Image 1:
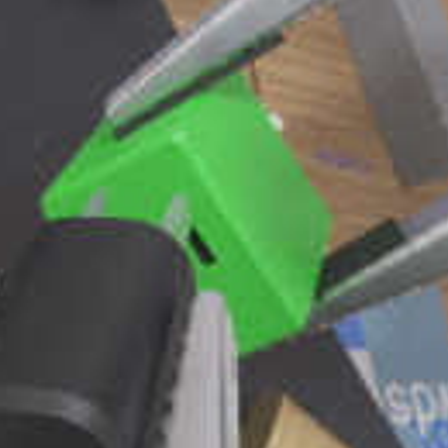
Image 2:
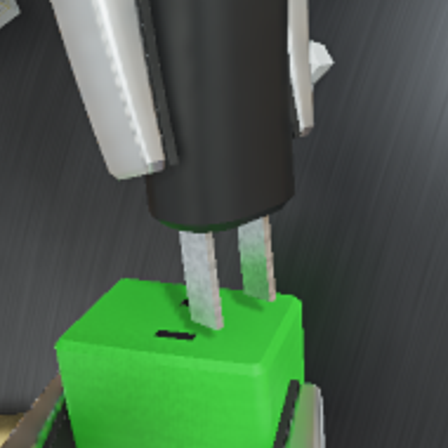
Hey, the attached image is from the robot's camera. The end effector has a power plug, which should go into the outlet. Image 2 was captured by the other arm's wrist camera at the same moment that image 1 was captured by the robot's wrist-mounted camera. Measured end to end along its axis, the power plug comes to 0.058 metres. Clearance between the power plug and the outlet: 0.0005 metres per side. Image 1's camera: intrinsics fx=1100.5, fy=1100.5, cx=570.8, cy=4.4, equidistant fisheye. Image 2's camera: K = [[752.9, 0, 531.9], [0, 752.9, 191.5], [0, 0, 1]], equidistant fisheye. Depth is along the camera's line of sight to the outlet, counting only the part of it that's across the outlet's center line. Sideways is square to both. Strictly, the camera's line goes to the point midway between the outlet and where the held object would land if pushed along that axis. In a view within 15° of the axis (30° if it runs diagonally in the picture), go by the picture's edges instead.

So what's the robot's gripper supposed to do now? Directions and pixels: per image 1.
Tilt the power plug's rear end 3° to the left, pivoting on its tip. Turn it 28° anticlockwise, as seen from its rear end. Shift the power plug 7 mm to the right and 9 mm away from the viewer. Then slide it straight in.
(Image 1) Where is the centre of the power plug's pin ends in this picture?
(144, 209)
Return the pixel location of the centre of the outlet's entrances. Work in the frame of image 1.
(167, 260)
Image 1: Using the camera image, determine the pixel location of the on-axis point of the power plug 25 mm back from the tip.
(100, 301)
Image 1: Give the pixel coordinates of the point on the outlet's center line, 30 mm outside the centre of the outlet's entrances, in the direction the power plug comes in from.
(114, 366)
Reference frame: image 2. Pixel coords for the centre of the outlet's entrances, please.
(187, 319)
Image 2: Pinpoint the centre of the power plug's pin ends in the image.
(234, 311)
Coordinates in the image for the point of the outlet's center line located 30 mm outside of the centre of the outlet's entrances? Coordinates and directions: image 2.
(177, 153)
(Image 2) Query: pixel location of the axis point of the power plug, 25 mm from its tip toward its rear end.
(219, 165)
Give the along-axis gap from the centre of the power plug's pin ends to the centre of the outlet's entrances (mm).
5
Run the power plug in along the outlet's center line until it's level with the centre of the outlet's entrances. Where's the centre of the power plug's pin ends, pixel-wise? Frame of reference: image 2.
(236, 336)
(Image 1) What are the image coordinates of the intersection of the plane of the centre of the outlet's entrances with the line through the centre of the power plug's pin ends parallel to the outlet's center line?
(151, 196)
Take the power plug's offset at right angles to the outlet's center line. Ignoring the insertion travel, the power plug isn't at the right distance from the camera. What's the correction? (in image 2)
Move it farther from the camera.
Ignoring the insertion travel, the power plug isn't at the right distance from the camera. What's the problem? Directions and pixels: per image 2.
It's too close to the camera.
